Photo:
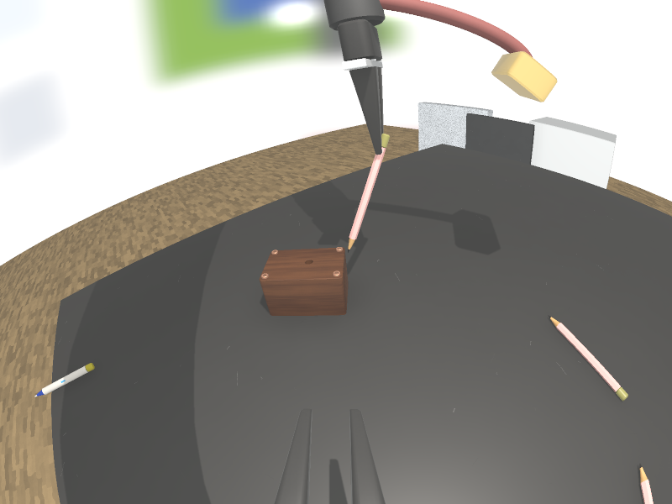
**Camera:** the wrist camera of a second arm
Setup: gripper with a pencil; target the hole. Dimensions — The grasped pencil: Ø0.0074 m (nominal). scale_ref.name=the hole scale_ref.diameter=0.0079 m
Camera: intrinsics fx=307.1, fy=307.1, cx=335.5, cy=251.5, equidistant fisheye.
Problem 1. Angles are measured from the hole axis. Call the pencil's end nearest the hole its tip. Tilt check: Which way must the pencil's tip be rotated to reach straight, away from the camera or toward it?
The tip must be rotated 3° away from the camera.
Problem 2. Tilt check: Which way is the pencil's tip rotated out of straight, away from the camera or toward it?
The tip is rotated 3° toward the camera.
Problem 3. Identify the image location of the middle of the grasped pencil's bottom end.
(347, 252)
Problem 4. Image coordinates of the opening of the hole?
(308, 261)
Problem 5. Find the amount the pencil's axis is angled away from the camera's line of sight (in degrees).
64
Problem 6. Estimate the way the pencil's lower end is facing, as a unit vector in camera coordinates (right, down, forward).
[-0.27, 0.86, 0.44]
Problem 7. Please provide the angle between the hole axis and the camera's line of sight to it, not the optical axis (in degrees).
57
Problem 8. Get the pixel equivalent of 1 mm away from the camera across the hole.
0.6
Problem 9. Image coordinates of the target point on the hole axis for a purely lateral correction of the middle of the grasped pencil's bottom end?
(308, 259)
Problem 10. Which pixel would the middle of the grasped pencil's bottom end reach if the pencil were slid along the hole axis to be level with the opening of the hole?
(348, 255)
